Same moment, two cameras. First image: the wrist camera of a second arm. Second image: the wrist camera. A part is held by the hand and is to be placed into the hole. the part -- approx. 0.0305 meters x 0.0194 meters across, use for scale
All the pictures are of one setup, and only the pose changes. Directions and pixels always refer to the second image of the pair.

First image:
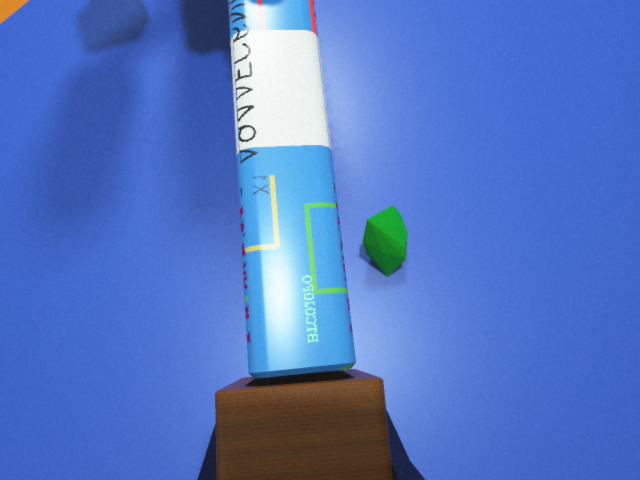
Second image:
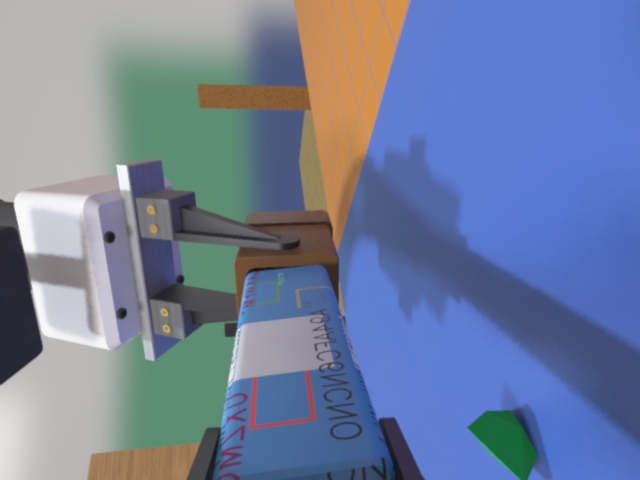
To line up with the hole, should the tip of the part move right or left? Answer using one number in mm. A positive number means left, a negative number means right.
0
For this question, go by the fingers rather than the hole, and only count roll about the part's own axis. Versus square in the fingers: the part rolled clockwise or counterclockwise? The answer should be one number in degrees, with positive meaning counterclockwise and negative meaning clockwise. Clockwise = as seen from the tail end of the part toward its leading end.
4
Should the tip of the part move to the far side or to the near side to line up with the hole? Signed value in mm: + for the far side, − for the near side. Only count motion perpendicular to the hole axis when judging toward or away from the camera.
0
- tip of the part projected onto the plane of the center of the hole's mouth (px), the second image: (288, 290)
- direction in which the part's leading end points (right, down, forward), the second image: [-0.10, -0.27, 0.96]

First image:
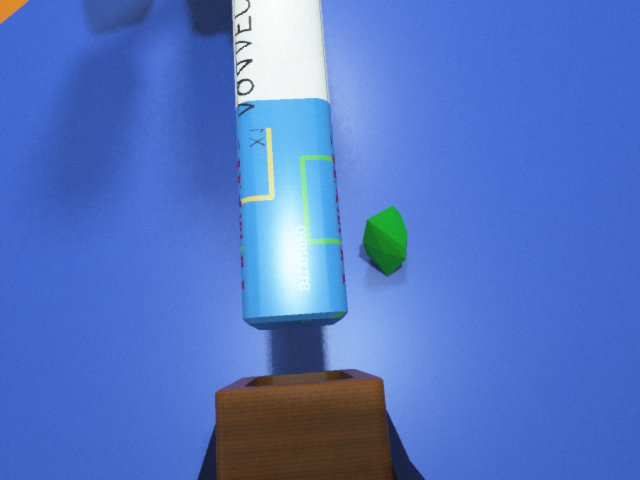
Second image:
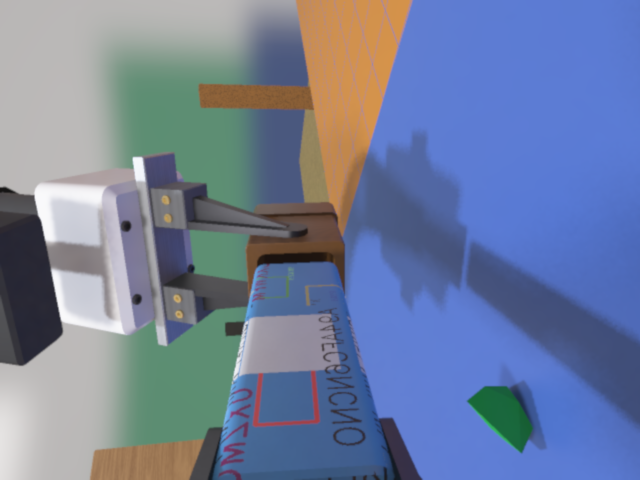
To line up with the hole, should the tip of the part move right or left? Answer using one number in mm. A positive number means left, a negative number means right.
0
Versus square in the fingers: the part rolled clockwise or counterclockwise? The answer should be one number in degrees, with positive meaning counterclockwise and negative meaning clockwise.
0
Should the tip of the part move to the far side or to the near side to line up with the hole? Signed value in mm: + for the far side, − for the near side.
0
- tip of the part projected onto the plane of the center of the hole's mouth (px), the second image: (296, 276)
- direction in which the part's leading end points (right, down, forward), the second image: [-0.06, -0.29, 0.95]
